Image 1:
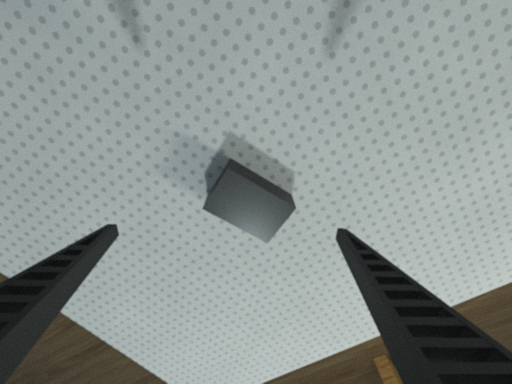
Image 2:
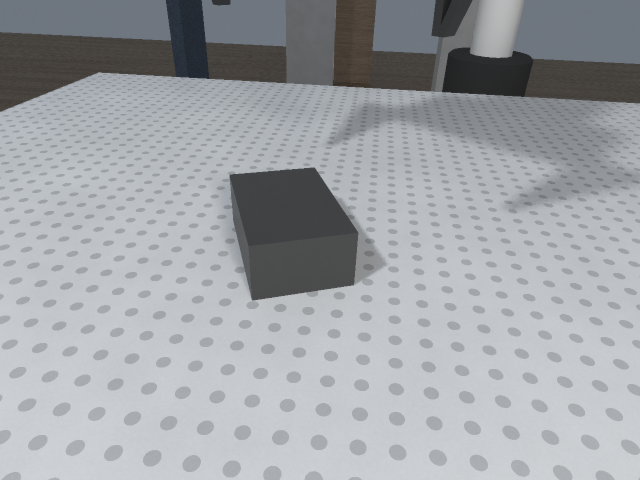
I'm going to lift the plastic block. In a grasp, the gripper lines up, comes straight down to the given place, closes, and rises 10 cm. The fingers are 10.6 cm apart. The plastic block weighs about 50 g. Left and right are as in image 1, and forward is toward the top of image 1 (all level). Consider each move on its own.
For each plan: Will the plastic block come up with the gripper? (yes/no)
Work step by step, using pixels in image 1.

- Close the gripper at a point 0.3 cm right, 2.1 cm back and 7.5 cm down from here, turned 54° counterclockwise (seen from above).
Open fingertips: (205, 243) and (285, 148)
Their height above the table: 1.3 cm
Way in: clear.
The fingers overlap it by 1.1 cm from their tips.
Width at the pads: 3.9 cm
Once gripped, the pads press on it about 5° from head-on.
Weight: about 50 g
Center of mass: (249, 201), 0.6 cm horizontally from the middle of where it's gripped
The pads can hold that.
Answer: yes

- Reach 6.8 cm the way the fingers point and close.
Open fingertips: (163, 176) and (308, 180)
Their height above the table: 1.9 cm
Way in: clear.
The fingers overlap it by 0.4 cm from their tips.
They meet a corner or a slope.
That's too steep for friction to hold.
Answer: no

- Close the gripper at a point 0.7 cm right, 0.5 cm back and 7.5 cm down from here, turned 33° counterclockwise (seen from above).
Open fingertips: (191, 212) and (307, 146)
Their height above the table: 1.2 cm
Way in: clear.
The fingers overlap it by 1.1 cm from their tips.
Width at the pads: 4.1 cm
Once gripped, the pads press on it about 15° from head-on.
Weight: about 50 g
Center of mass: (249, 201), 1.8 cm horizontally from the middle of where it's gripped
The pads can hold that.
Answer: yes
